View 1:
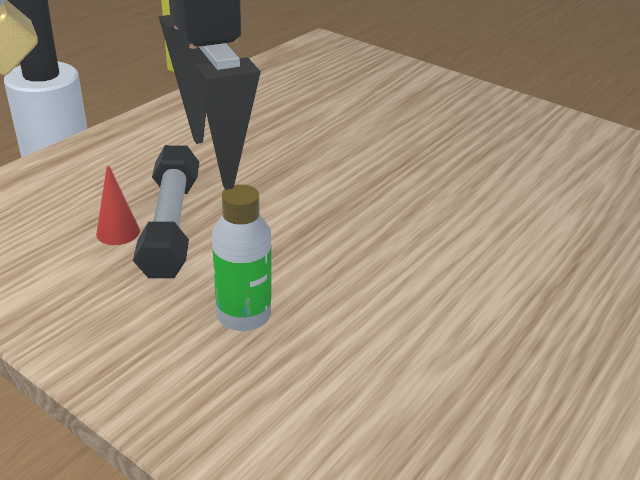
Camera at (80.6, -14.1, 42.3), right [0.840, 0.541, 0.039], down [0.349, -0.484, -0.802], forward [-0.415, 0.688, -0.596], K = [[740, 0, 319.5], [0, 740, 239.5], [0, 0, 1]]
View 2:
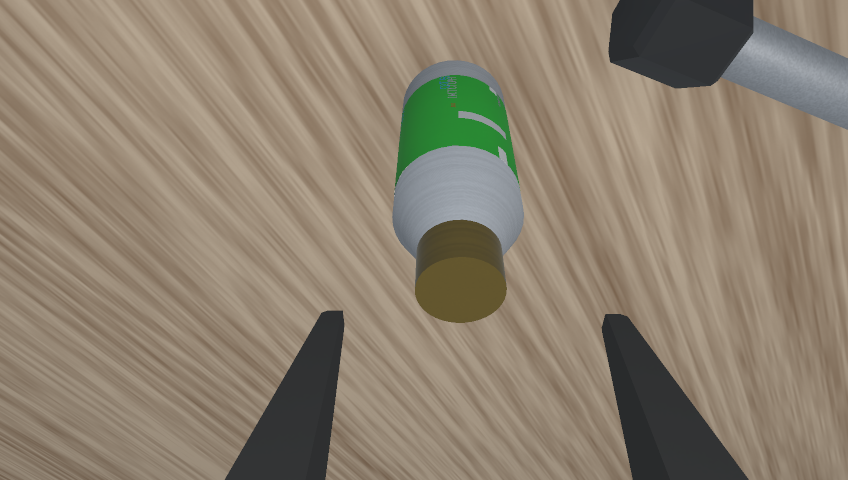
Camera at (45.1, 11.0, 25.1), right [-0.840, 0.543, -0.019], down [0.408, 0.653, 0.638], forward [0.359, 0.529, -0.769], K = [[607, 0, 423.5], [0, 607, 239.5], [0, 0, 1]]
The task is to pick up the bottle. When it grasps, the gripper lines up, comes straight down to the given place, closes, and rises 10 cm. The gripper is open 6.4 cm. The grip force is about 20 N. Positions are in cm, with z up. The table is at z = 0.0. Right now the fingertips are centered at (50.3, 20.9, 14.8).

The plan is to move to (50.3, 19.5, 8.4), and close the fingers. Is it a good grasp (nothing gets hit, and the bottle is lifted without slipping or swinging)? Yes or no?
No
